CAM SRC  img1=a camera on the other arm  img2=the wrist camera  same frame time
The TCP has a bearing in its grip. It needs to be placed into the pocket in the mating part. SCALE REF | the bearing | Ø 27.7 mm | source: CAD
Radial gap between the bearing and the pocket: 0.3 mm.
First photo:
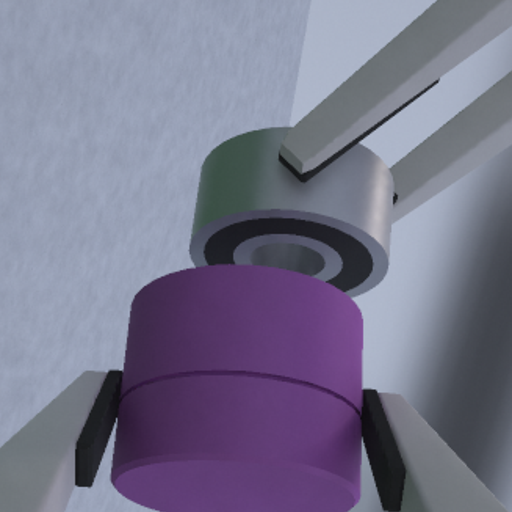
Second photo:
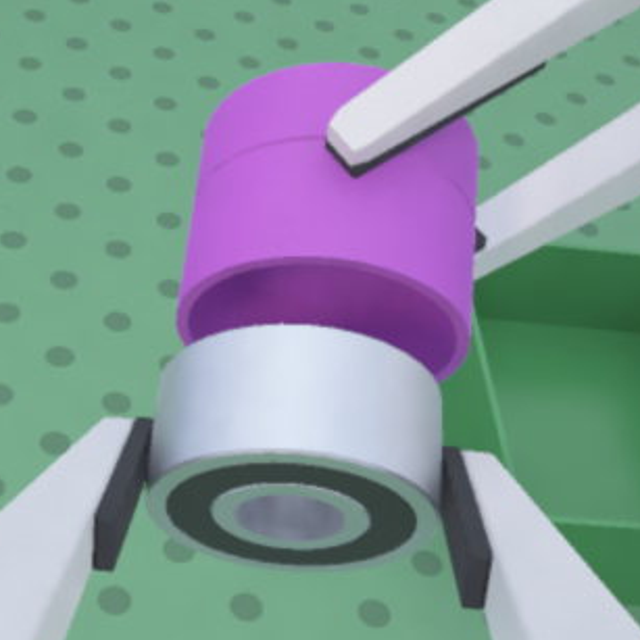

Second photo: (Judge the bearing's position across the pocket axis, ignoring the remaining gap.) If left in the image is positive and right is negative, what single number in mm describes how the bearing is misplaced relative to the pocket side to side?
+1.5 mm
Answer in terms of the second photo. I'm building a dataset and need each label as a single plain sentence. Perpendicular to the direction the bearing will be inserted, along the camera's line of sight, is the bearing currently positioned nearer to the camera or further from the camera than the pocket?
It is positioned nearer to the camera.
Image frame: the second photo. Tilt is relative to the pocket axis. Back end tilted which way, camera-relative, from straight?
Toward the camera.
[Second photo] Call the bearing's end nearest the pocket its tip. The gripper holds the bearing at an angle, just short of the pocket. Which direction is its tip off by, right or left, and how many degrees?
Left, 2 degrees
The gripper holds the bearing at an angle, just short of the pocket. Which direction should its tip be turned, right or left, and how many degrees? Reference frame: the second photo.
Right, 2 degrees
